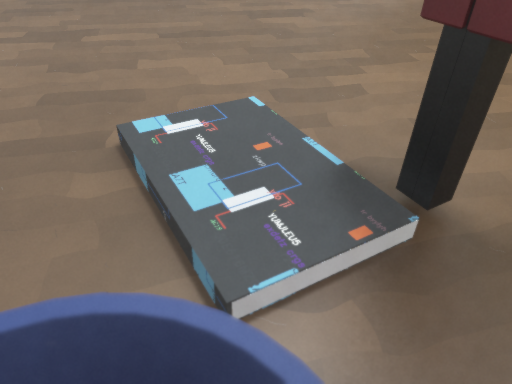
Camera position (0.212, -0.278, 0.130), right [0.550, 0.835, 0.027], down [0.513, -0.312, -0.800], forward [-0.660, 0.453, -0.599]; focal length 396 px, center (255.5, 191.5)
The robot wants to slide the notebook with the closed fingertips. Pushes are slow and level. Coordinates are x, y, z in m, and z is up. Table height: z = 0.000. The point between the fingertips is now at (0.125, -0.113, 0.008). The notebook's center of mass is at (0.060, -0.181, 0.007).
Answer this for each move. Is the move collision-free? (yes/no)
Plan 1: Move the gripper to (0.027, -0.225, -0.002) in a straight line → no
